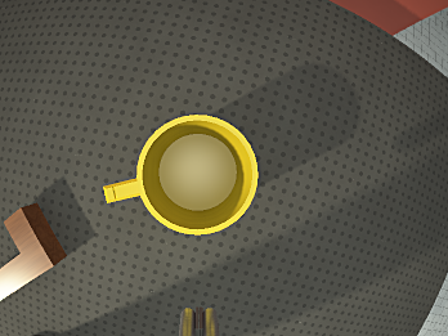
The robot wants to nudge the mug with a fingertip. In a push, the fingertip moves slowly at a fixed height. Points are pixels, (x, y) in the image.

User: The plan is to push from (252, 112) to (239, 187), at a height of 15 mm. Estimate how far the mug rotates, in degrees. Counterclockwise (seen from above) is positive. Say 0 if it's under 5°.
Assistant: -43
